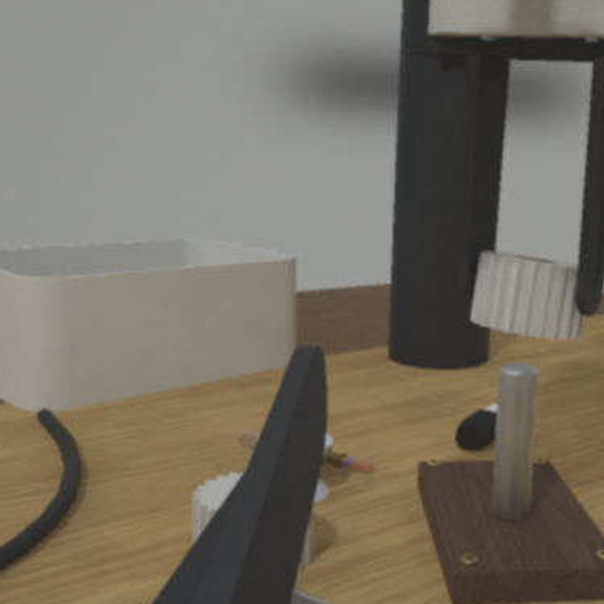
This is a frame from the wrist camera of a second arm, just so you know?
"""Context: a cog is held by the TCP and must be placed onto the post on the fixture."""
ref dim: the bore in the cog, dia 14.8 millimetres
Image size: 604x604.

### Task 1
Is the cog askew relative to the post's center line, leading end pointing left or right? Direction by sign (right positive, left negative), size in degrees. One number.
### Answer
-6

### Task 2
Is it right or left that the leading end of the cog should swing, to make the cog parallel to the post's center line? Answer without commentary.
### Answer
right

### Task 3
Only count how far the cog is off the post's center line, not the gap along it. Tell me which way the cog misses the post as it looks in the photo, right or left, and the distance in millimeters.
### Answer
Right, 1 millimeter

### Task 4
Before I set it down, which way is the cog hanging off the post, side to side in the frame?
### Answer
Right

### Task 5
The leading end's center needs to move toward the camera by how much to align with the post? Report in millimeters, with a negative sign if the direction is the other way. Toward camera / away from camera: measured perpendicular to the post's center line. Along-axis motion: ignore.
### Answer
+5

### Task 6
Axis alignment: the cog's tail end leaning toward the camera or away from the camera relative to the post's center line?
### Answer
away
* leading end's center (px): (526, 327)
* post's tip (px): (519, 367)
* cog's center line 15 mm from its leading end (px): (532, 284)
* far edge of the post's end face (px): (519, 363)
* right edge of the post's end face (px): (535, 368)
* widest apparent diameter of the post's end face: 33 px
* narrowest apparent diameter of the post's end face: 8 px
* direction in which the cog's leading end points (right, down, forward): [-0.15, 0.98, 0.12]
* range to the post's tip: 29.6 cm
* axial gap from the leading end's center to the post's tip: 13 mm
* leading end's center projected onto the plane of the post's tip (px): (523, 364)
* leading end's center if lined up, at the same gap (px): (521, 330)
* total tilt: 7°
